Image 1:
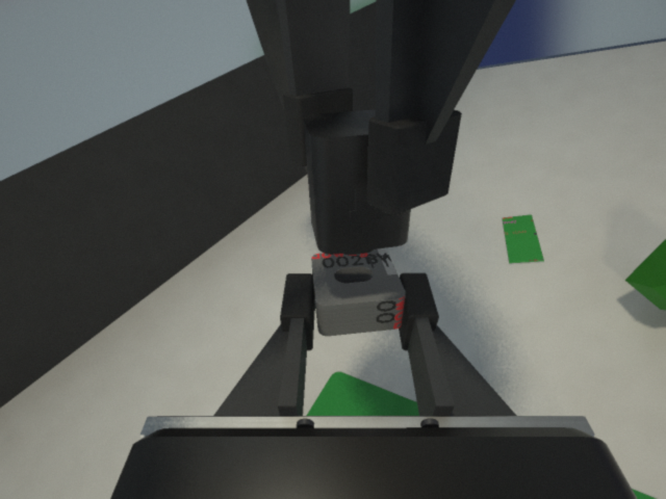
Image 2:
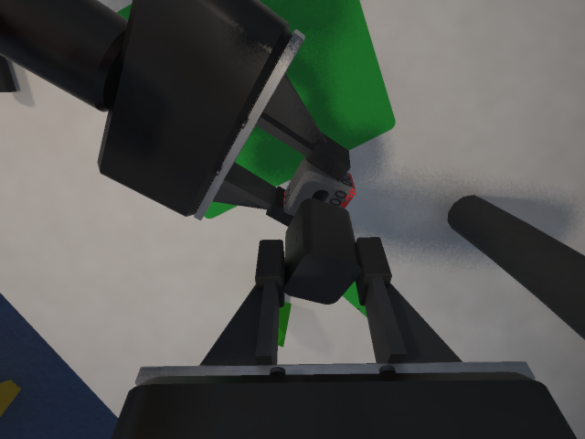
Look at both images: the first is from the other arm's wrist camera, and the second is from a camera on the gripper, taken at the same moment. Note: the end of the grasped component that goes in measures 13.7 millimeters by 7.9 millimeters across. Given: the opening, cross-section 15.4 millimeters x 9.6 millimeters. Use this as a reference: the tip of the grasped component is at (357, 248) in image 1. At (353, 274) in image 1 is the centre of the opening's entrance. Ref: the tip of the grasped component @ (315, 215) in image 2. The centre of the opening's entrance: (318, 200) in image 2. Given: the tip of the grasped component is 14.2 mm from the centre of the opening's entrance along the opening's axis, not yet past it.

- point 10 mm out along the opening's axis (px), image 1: (353, 254)
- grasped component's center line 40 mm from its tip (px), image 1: (357, 141)
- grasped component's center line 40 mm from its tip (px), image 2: (320, 271)
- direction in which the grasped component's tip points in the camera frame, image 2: [0.00, -0.65, 0.76]
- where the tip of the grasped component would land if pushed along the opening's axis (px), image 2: (314, 199)
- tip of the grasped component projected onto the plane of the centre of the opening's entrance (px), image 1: (356, 278)
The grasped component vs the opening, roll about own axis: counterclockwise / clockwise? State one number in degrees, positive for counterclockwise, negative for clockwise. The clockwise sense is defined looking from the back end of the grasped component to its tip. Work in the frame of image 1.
3.1
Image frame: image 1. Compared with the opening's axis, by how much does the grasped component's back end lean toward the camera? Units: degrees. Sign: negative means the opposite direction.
0.7
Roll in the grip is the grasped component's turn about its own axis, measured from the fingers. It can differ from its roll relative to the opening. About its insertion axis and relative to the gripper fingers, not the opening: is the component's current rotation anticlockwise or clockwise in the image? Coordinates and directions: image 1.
clockwise
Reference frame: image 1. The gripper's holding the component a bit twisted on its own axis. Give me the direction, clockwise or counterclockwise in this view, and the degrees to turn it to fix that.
Counterclockwise, 24.2°
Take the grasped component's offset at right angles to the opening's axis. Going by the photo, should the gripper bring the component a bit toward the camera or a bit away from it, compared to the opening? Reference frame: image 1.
A bit away from the camera, 2.4 mm.
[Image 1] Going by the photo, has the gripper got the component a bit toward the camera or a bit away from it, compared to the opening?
A bit toward the camera, 2.4 mm.
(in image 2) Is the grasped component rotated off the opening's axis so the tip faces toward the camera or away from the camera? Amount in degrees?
away, 0.9 degrees
